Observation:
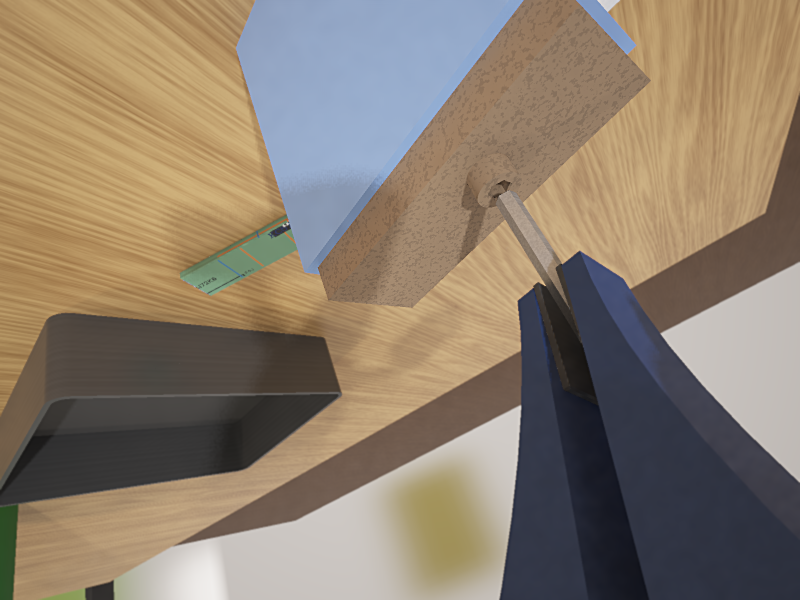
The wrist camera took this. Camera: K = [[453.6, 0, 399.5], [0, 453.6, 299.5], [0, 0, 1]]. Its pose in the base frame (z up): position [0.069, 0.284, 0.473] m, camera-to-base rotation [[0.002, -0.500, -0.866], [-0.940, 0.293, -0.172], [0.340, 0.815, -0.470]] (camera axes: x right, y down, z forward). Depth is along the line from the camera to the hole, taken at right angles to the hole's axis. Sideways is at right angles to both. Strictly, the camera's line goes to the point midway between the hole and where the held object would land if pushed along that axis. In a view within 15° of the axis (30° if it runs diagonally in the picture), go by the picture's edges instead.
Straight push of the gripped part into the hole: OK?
Yes. It's lined up and straight, so guide it straight in.

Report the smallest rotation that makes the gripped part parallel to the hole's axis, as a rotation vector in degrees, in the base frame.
[0, 0, 0]
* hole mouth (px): [499, 190]
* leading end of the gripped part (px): [505, 197]
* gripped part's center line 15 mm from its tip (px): [546, 263]
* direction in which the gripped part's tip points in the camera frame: [-0.34, -0.81, 0.47]
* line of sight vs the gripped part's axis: 56.8°
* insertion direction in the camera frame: [-0.34, -0.81, 0.47]
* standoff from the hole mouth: 1.6 mm
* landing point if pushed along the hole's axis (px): [501, 191]
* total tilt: 0.0°
